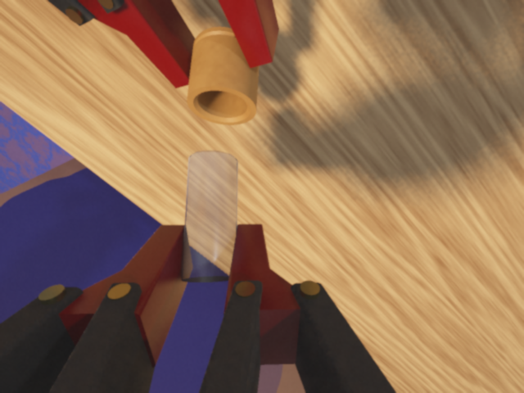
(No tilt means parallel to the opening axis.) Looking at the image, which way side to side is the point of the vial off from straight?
Left

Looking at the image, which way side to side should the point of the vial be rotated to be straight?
Right

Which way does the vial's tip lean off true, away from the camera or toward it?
Away

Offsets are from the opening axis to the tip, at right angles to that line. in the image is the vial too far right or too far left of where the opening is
too far left

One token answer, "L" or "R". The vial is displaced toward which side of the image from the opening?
L

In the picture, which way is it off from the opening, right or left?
left
